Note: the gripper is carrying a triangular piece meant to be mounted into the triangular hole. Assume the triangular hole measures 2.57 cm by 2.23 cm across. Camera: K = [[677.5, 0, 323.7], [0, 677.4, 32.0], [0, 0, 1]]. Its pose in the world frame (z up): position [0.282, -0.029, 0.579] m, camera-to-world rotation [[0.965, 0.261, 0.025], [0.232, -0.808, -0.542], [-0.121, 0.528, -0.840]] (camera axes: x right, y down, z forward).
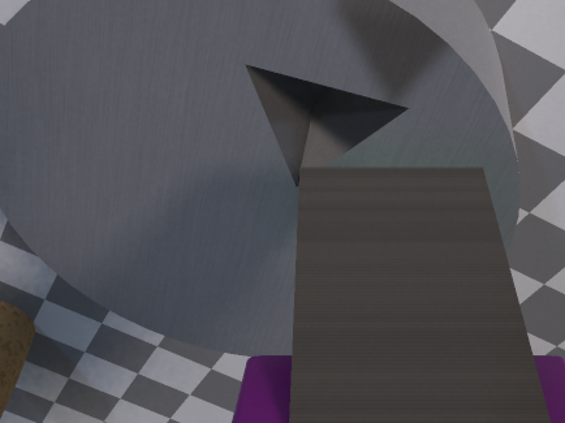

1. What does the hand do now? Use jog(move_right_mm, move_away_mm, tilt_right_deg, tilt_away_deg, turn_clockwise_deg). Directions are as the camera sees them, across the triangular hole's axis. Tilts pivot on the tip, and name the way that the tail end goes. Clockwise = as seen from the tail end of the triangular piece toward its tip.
jog(-11.7, 3.6, -7, -1, 13)
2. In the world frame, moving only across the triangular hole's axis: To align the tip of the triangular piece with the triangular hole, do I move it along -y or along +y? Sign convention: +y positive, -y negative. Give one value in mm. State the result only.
-5.4
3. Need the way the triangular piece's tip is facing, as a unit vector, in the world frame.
[-0.13, 0.01, -0.99]
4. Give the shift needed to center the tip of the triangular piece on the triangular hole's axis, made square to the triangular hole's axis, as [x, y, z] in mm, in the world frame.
[-11.0, -5.4, 0.0]
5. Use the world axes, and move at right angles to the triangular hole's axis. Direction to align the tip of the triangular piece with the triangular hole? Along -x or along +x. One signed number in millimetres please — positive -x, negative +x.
+11.0
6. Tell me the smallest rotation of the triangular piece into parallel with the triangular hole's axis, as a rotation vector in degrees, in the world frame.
[0, -7, 0]
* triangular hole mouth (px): [316, 122]
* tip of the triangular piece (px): [388, 203]
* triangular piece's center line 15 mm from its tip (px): [399, 306]
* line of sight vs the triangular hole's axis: 40°
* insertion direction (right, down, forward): [0.12, -0.53, 0.84]
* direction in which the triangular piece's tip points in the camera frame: [0.00, -0.56, 0.83]
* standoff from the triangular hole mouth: 18.3 mm
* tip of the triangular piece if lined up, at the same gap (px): [298, 209]
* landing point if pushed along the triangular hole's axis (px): [393, 115]
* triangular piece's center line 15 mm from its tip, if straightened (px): [382, 303]
